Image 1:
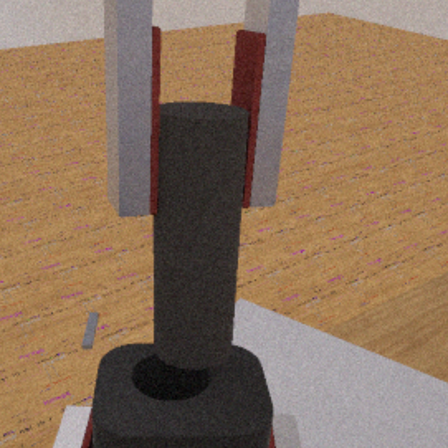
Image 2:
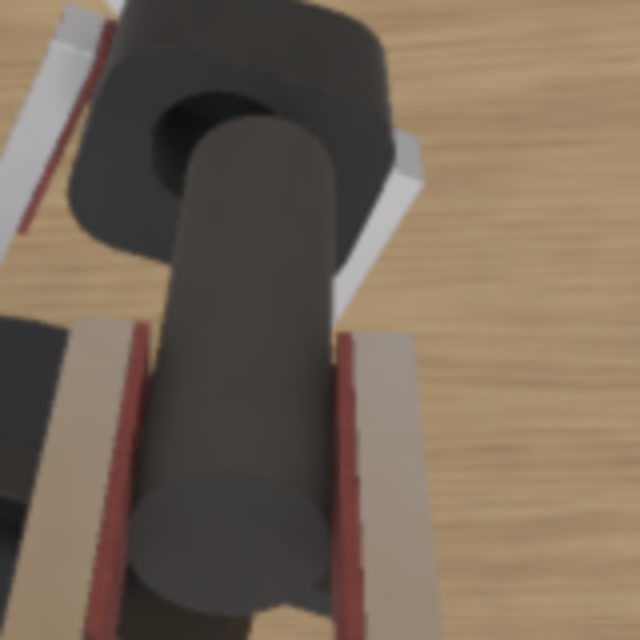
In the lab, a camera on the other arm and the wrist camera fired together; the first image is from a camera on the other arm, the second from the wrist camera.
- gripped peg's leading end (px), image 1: [193, 345]
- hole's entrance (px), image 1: [171, 375]
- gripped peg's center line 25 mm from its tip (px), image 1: [196, 241]
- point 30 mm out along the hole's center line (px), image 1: [176, 249]
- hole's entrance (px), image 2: [219, 151]
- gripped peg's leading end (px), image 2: [260, 177]
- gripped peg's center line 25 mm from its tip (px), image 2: [247, 327]
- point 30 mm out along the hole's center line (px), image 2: [202, 326]
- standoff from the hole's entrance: 6 mm
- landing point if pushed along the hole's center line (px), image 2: [262, 147]
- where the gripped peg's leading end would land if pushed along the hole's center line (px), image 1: [191, 368]
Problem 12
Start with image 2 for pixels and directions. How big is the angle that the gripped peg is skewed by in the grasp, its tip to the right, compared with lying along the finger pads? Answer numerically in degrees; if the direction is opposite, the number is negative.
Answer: 1.3
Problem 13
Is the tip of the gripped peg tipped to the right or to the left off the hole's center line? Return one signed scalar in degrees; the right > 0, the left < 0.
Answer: 1.3
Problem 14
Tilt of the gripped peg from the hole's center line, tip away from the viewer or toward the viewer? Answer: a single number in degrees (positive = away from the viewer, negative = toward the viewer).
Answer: 0.0
